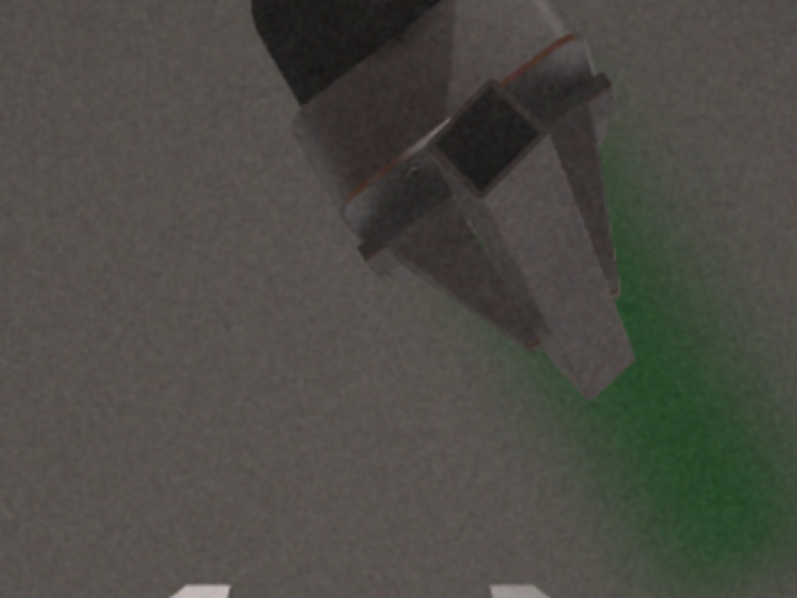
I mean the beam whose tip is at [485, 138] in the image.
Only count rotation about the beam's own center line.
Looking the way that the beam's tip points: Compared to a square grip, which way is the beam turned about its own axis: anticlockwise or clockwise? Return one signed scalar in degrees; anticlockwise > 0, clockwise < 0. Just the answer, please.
-11
